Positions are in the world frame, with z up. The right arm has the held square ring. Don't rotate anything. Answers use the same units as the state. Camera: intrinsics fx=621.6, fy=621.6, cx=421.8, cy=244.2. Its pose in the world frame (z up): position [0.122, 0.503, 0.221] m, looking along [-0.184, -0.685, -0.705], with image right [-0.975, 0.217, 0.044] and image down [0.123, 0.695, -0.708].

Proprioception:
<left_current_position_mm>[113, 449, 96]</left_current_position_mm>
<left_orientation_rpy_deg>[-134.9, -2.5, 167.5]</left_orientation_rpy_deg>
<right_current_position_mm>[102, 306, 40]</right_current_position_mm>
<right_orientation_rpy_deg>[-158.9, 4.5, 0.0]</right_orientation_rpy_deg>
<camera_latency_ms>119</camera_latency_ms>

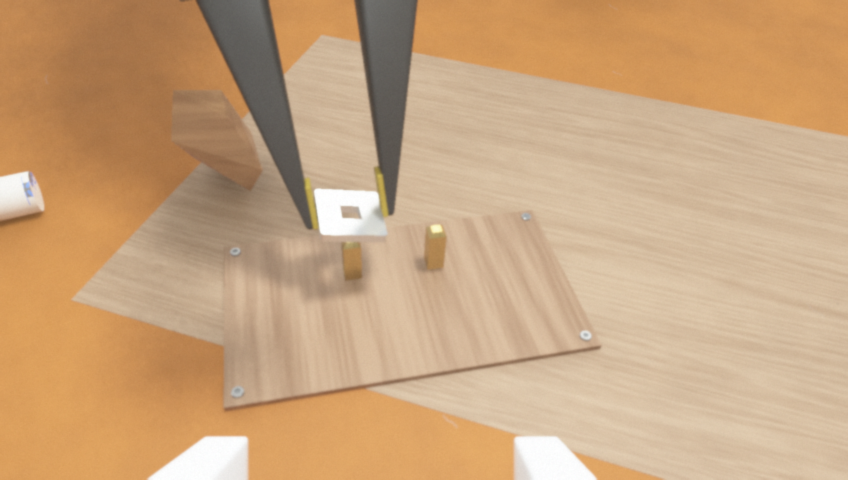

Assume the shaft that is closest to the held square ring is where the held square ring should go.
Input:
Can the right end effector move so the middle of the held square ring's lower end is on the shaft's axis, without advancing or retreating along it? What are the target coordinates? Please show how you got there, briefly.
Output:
Now at [102, 306, 40]
Move by [0, -1, 0]
x: 102 + 0 = 102
y: 306 - 1 = 305
z: 40 + 0 = 40
=> [102, 305, 40]

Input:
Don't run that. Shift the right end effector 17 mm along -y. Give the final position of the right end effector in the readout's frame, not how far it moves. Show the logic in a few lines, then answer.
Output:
Now at [102, 306, 40]
Move by [0, -17, 0]
x: 102 + 0 = 102
y: 306 - 17 = 289
z: 40 + 0 = 40
=> [102, 289, 40]
